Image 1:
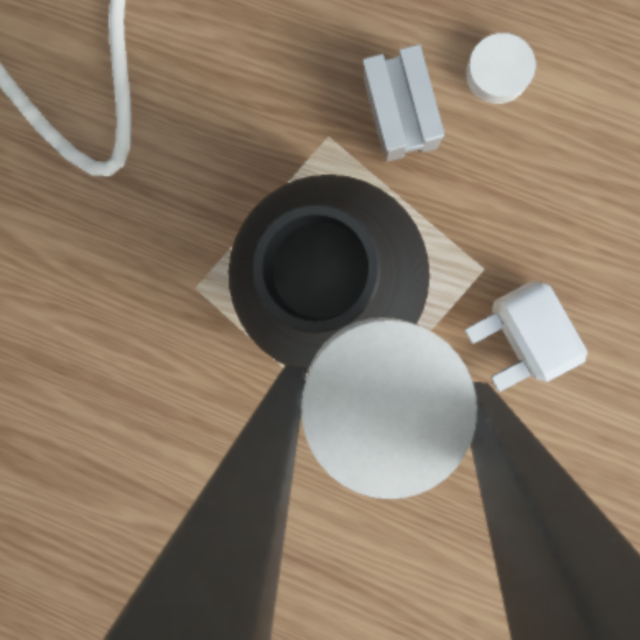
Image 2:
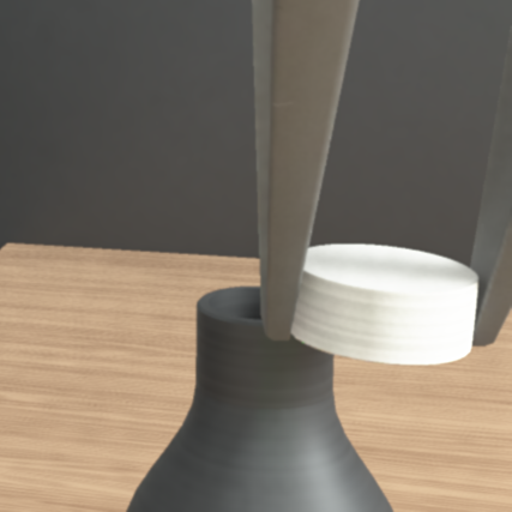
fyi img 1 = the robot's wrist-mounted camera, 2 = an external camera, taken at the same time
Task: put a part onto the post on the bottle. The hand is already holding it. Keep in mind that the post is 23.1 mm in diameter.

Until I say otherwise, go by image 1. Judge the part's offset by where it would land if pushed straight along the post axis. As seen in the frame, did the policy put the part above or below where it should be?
Below
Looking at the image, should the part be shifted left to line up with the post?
Yes
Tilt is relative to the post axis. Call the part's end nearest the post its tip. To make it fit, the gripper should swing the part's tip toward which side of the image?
Right
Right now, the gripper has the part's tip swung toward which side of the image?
Left
